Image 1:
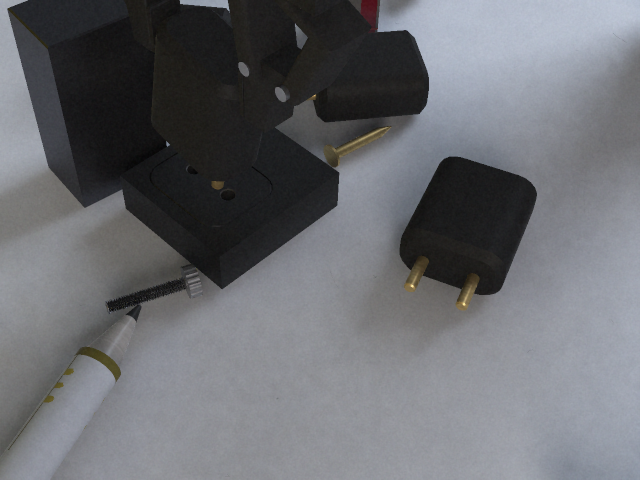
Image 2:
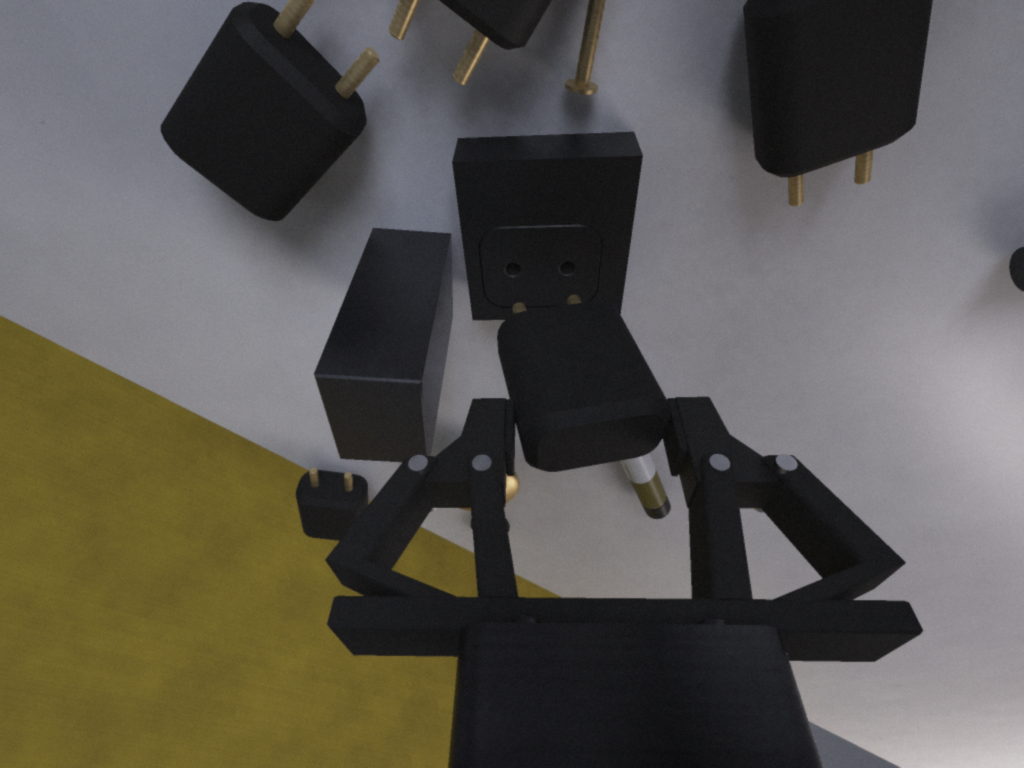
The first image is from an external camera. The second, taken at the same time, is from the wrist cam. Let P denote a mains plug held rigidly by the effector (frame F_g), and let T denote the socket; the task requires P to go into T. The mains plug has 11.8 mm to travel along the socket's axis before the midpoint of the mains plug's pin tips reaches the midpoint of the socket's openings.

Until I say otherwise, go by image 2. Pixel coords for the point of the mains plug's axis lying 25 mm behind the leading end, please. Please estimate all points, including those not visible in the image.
(564, 350)
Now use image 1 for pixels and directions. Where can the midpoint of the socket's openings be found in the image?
(210, 181)
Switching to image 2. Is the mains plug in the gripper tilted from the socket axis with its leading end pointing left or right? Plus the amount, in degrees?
12° left
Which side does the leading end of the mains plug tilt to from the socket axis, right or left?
left
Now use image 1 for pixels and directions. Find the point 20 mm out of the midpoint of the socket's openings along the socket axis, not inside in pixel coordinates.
(207, 141)
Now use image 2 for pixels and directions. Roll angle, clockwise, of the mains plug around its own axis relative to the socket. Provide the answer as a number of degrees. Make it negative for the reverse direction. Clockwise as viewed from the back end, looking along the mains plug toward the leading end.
1
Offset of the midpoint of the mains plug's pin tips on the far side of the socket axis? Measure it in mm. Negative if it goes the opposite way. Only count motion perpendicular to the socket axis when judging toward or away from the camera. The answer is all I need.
6
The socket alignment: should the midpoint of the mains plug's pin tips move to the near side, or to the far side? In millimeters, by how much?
6 mm to the near side
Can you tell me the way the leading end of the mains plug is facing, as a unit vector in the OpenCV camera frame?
[-0.18, -0.70, 0.69]
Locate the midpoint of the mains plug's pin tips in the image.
(545, 303)
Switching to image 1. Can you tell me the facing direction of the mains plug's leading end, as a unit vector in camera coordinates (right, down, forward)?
[-0.19, 0.54, 0.82]
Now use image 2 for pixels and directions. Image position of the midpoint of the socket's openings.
(540, 269)
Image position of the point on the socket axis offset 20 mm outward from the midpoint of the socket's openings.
(541, 304)
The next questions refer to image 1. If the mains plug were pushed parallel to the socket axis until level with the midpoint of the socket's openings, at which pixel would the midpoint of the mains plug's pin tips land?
(202, 191)
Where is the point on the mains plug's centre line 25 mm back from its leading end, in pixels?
(206, 123)
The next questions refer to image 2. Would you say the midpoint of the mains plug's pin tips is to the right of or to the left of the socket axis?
right
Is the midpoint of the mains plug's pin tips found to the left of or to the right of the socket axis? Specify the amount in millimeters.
2 mm right
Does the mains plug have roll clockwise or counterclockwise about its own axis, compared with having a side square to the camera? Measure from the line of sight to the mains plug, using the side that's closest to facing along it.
clockwise
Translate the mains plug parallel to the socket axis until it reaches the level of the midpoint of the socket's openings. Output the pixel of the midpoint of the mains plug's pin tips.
(544, 282)
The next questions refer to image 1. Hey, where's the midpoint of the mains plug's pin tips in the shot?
(200, 168)
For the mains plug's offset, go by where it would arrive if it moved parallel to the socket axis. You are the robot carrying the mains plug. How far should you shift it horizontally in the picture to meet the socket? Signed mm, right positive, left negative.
+3 mm
